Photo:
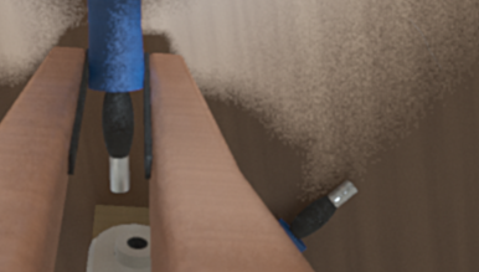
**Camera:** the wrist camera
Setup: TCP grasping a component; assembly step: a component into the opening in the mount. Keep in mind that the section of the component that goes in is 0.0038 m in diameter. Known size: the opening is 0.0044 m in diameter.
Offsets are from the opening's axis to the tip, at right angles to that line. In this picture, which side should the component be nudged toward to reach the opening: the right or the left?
It should be nudged toward the right.
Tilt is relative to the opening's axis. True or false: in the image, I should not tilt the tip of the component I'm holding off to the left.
False
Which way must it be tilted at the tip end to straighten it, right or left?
left
